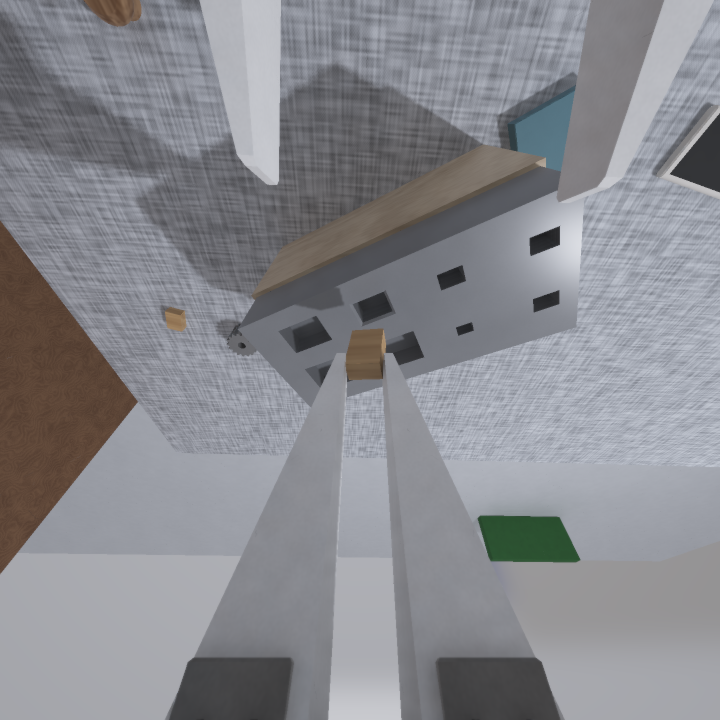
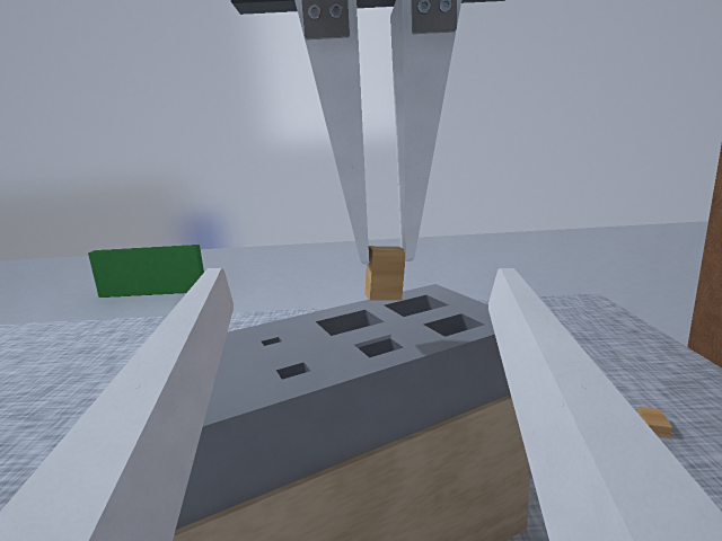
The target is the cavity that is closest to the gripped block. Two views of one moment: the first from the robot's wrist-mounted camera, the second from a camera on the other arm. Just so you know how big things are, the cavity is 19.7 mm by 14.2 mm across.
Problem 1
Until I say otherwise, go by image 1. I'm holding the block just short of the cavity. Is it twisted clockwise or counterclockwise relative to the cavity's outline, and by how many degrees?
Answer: Clockwise, 14.6 degrees.
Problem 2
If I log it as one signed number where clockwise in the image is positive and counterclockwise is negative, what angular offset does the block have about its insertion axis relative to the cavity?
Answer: 14.6°
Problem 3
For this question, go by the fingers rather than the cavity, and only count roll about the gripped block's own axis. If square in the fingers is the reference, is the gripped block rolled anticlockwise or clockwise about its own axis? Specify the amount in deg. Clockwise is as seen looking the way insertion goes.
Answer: anticlockwise, 10.1 deg
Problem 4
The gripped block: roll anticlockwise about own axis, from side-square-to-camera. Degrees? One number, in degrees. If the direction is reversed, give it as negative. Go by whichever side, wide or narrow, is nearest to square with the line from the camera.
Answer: 16.7
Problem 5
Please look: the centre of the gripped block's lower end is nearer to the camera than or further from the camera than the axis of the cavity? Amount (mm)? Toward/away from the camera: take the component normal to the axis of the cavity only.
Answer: further, 1.6 mm
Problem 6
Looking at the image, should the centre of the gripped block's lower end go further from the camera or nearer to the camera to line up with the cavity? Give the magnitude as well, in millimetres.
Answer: nearer, 1.6 mm
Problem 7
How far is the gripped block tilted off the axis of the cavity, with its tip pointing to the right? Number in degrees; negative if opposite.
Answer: 7.0
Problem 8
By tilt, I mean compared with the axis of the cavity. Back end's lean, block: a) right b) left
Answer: b
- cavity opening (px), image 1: (372, 309)
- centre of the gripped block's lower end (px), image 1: (369, 337)
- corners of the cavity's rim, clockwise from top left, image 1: (352, 305), (383, 292), (392, 312), (362, 324)
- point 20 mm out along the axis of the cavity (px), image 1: (373, 328)
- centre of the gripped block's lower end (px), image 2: (383, 297)
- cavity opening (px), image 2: (380, 345)
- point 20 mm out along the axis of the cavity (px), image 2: (379, 308)
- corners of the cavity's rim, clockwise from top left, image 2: (357, 345), (390, 335), (404, 345), (370, 355)
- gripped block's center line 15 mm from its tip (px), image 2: (385, 267)
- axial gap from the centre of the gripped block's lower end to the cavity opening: 25.2 mm
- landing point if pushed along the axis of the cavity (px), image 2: (385, 343)
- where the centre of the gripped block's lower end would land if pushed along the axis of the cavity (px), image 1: (368, 311)
